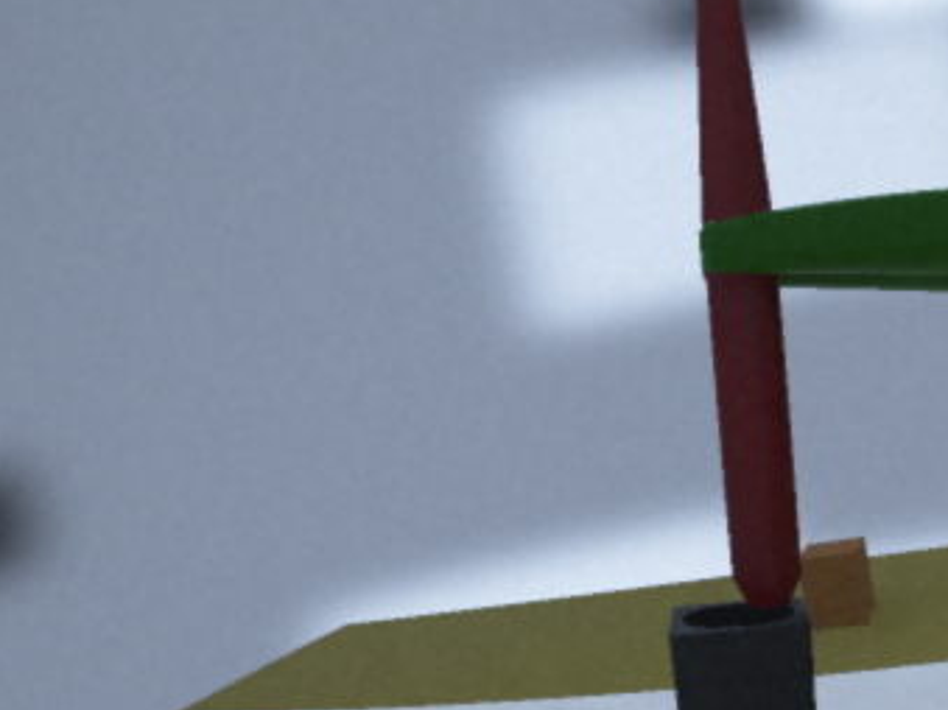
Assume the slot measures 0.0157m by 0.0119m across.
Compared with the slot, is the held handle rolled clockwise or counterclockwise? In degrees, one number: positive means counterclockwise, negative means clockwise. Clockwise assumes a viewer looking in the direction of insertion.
-28
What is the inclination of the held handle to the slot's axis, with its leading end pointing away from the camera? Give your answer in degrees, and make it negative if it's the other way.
-1
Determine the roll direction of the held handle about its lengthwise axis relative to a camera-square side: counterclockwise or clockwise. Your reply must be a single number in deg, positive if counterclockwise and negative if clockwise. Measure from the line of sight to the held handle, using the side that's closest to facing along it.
-26
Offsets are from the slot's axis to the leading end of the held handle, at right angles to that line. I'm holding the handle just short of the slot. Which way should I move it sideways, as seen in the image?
Left.
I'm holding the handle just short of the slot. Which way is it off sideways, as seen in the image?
Right.
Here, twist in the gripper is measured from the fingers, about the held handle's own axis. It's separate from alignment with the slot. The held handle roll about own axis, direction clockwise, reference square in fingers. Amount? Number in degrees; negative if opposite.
+28
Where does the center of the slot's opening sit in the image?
(738, 614)
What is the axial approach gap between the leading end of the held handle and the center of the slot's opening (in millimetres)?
1.2 mm
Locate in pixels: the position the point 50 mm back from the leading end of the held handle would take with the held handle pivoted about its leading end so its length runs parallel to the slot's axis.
(738, 240)
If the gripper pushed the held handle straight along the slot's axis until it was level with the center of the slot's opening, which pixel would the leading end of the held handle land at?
(769, 611)
